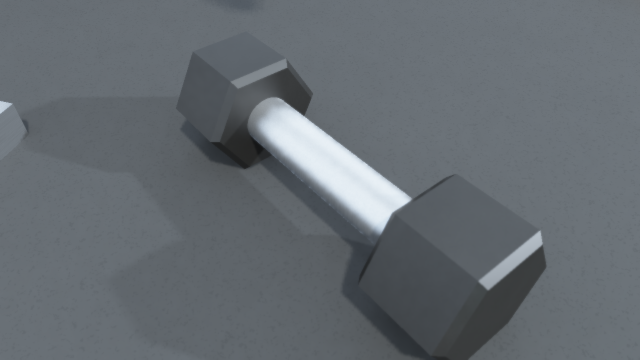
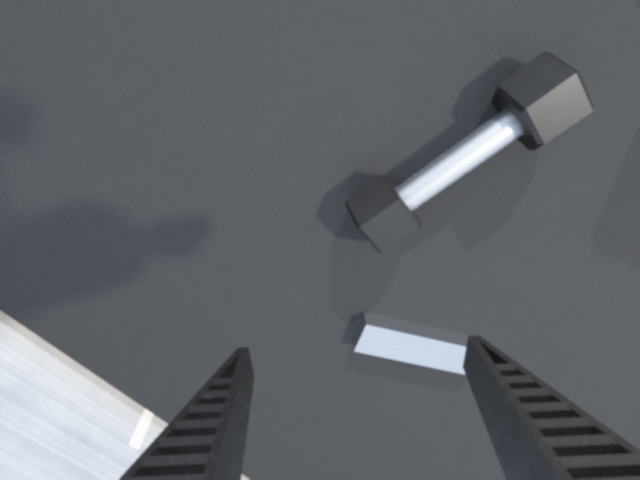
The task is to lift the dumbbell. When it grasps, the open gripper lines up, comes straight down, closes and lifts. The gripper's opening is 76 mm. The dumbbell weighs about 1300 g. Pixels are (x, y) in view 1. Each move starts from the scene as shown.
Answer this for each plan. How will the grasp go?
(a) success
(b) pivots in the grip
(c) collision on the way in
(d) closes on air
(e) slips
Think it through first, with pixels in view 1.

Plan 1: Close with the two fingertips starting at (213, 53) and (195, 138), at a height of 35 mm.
Way in: clear.
The fingers overlap it by 19 mm from their tips.
They meet a corner or a slope.
That's too steep for friction to hold.
Answer: e

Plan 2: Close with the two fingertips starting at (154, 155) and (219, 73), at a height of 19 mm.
Way in: clear.
The fingers overlap it by 35 mm from their tips.
They meet a corner or a slope.
That's too steep for friction to hold.
Answer: e
